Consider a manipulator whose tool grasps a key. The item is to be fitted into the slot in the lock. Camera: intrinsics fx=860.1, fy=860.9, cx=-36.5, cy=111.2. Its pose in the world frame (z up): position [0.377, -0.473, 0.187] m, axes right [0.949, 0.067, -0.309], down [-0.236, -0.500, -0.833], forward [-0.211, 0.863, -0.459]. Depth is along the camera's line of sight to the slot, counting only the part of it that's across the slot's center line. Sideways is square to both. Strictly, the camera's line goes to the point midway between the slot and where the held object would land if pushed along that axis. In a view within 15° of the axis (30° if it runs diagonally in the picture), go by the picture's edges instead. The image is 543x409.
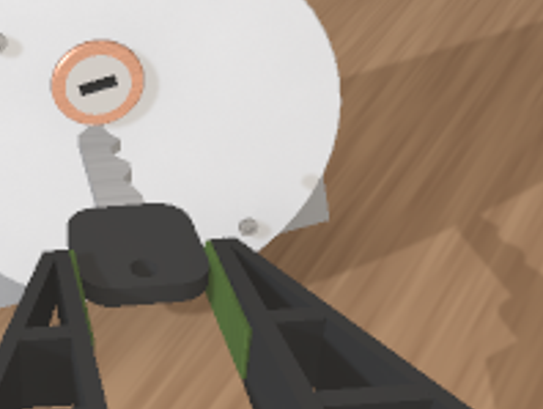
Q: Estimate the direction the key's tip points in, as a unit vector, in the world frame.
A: [-0.10, 0.99, 0.03]
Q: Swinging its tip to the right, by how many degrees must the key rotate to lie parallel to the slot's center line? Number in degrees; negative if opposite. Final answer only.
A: 0.1
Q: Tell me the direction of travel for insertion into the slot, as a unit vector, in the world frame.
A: [-0.10, 1.00, 0.00]
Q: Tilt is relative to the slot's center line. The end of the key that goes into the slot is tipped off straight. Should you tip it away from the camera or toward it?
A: away
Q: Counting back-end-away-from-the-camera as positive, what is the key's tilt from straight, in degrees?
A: 1.5 degrees
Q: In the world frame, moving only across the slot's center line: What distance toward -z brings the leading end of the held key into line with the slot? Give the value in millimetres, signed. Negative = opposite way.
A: -0.5
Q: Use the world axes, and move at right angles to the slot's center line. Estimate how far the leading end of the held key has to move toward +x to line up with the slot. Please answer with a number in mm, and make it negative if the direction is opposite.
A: 3.3
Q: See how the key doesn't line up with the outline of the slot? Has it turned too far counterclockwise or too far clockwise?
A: clockwise
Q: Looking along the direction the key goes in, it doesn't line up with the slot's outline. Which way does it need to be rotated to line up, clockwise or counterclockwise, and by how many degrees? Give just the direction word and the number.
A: counterclockwise 13.9
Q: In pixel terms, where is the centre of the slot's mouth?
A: (98, 85)
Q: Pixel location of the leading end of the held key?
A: (95, 130)
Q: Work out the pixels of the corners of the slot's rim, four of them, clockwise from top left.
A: (78, 85), (115, 74), (118, 85), (81, 96)
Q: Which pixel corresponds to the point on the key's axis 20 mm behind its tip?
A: (116, 193)
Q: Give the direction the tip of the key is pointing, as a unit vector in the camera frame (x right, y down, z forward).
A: [-0.04, -0.50, 0.87]
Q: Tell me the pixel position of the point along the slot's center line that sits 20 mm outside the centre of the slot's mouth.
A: (116, 134)
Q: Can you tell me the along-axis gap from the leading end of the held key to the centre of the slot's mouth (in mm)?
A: 15.9 mm
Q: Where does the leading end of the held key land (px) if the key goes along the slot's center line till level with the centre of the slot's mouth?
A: (83, 91)
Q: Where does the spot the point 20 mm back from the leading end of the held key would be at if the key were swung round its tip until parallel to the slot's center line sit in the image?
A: (115, 190)
